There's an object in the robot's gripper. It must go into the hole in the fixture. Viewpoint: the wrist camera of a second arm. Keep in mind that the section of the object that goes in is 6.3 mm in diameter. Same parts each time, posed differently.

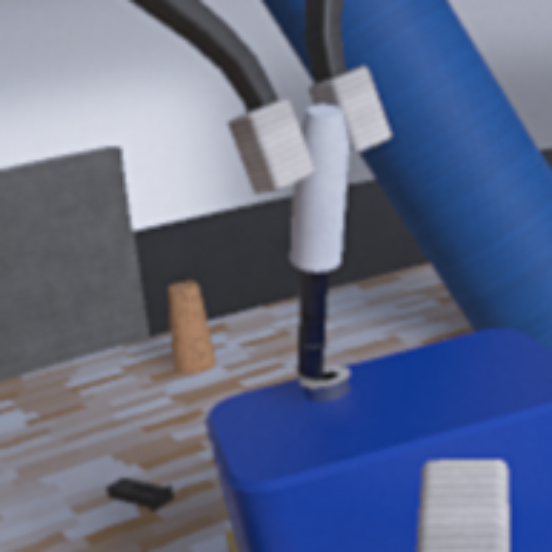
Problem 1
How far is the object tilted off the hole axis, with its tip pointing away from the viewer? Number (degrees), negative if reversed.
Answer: 15
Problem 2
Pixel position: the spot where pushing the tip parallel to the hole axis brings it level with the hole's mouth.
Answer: [311, 382]

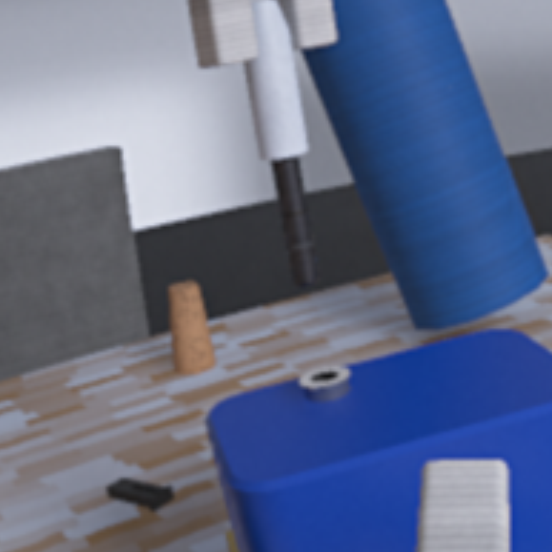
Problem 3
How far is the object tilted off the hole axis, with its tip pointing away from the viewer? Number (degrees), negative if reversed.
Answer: 0
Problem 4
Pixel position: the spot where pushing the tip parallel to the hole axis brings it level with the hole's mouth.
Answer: [324, 376]
